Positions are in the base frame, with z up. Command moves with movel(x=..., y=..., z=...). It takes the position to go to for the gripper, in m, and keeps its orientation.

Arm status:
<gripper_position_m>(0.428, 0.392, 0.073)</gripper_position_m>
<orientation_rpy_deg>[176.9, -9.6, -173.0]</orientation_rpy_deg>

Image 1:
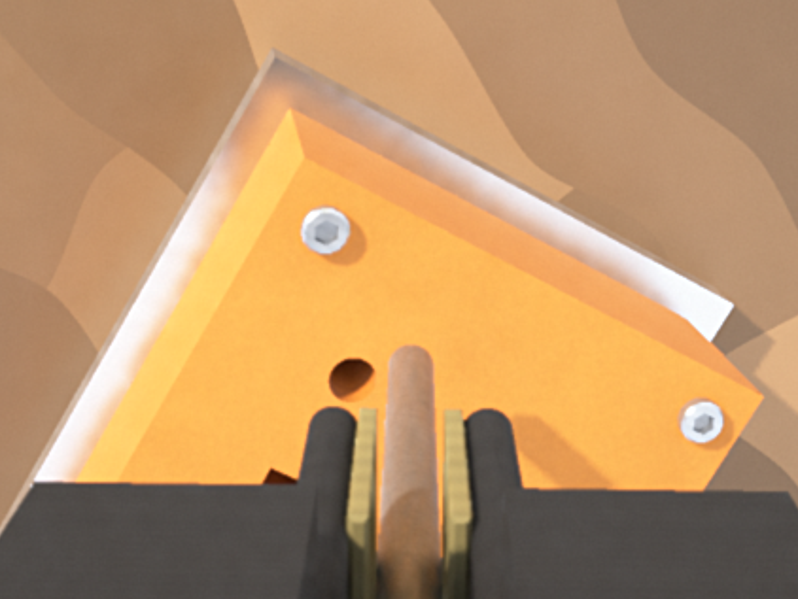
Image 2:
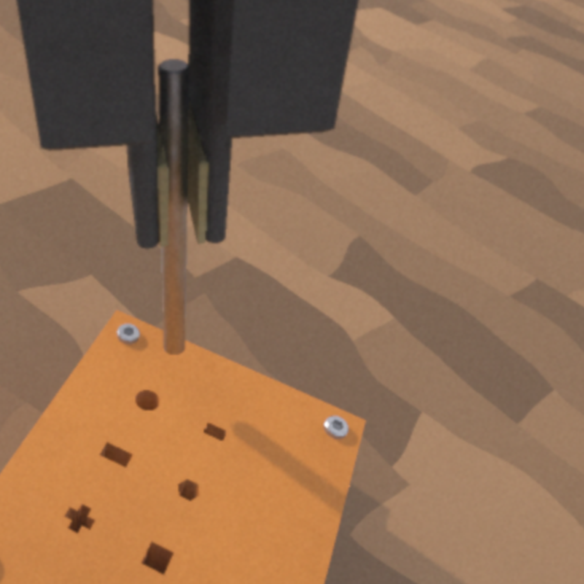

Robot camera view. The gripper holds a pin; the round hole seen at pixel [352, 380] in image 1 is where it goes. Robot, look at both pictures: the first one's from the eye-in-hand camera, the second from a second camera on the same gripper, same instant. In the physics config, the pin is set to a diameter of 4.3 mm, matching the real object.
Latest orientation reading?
[176.9, -9.6, -173.0]

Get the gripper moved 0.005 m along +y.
movel(x=0.428, y=0.397, z=0.073)

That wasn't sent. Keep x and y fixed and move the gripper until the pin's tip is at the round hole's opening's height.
movel(x=0.428, y=0.392, z=0.063)
